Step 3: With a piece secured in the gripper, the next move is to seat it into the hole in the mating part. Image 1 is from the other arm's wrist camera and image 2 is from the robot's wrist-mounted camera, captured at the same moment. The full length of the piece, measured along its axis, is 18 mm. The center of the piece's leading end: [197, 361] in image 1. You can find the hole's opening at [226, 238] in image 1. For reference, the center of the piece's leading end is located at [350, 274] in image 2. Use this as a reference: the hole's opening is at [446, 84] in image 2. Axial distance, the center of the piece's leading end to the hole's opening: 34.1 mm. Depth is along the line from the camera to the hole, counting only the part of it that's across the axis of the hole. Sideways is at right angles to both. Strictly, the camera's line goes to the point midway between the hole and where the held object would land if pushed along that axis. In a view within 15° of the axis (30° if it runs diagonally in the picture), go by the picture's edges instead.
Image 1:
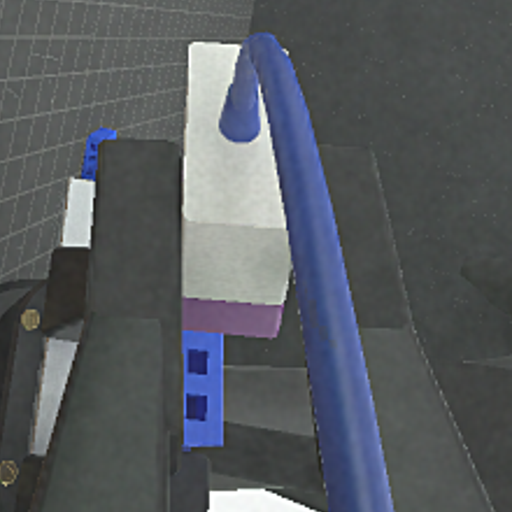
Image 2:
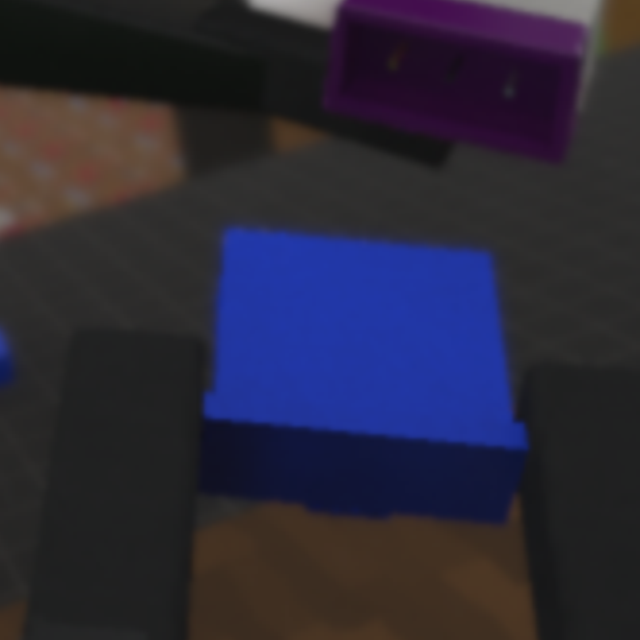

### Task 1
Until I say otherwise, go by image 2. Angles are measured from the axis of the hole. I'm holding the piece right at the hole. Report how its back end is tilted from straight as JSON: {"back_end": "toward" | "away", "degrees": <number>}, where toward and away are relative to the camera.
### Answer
{"back_end": "away", "degrees": 11}
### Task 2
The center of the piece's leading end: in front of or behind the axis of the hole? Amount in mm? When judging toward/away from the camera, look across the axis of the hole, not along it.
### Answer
2.3 mm behind
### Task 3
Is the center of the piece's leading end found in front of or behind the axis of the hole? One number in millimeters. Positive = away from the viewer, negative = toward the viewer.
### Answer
2.3
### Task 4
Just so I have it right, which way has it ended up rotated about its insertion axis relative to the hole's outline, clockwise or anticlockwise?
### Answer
Clockwise
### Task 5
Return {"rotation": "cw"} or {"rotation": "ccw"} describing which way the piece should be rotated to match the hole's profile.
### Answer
{"rotation": "ccw"}
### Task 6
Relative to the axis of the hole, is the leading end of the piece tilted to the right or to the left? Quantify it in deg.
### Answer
22 degrees left
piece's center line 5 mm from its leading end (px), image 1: [187, 364]
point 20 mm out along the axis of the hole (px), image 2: [400, 172]
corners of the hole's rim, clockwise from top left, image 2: [347, 19], [562, 65], [549, 151], [338, 101]
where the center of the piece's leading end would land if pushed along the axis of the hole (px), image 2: [439, 103]
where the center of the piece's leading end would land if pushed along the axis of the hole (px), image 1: [209, 240]
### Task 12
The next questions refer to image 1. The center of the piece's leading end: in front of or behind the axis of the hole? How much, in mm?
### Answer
0.7 mm in front
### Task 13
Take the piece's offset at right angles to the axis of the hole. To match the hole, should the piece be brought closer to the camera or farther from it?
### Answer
Farther
